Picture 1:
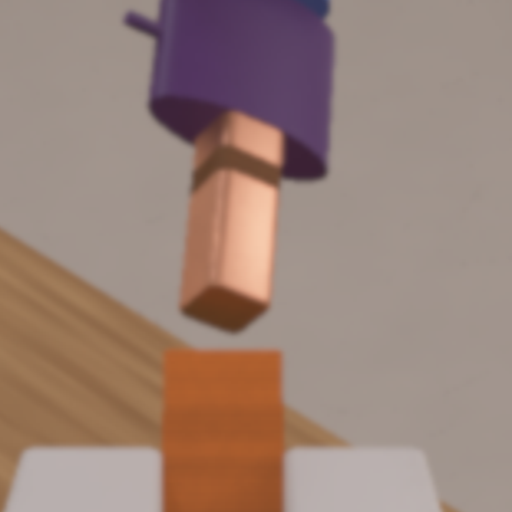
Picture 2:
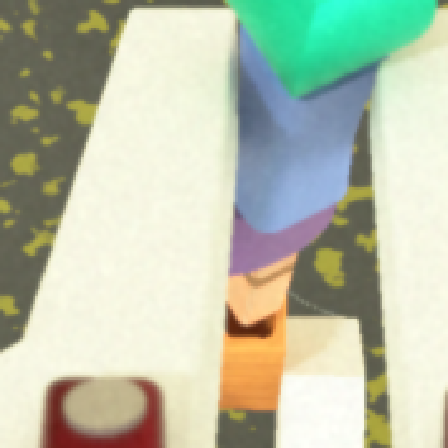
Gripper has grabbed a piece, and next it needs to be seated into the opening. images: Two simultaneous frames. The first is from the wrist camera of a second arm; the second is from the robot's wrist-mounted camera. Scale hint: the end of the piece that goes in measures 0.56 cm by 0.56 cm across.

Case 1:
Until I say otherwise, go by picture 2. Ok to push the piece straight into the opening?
No. Swing the piece's rear end 4° left and 3° towards the camera, pivoting on its tip. Twist it 31° clockwise, as seen from its rear end. Then push it straight in.
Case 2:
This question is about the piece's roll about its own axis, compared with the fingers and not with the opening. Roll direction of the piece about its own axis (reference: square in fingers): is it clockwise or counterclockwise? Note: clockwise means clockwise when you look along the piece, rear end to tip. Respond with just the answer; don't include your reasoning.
counterclockwise
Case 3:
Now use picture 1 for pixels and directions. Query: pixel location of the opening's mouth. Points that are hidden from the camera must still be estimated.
[223, 374]
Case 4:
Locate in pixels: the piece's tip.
[224, 309]
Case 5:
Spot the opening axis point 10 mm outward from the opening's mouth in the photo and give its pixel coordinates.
[223, 257]
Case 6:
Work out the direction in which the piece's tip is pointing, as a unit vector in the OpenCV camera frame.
[-0.07, 0.87, -0.49]
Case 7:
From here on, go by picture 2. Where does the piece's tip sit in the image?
[252, 297]
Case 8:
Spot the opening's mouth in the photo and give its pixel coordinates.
[250, 313]
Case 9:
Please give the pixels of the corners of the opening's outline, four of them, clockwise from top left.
[225, 289], [275, 290], [275, 338], [224, 337]
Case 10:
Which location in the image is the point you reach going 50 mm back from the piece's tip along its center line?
[309, 65]
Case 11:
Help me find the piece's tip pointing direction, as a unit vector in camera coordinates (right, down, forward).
[-0.11, 0.54, 0.84]
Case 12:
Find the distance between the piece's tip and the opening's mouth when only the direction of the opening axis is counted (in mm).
5.5 mm
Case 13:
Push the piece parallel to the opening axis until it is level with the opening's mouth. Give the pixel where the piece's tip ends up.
[250, 313]
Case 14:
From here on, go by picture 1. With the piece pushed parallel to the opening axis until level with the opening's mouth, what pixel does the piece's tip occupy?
[224, 374]
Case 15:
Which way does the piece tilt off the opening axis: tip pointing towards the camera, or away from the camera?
towards
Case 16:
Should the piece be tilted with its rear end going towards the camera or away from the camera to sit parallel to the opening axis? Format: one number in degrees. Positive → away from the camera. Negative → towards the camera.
-3
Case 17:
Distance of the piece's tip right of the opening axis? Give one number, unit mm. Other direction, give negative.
0.1
